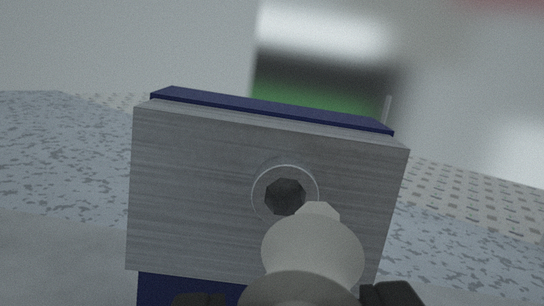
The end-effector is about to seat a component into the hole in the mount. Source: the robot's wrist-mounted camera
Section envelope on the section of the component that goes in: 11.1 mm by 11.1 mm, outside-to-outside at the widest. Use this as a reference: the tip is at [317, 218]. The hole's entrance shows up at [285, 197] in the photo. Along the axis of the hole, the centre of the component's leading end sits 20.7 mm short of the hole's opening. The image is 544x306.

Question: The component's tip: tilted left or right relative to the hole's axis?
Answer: Right
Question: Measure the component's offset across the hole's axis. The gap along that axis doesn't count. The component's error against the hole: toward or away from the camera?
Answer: Toward
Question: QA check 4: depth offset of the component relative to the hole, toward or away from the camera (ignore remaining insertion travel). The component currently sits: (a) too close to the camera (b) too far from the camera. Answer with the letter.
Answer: a
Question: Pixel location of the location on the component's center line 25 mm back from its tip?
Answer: [306, 285]
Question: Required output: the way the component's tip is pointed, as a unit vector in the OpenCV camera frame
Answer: [0.19, -0.33, 0.92]
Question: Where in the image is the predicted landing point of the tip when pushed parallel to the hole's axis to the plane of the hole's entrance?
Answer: [308, 188]
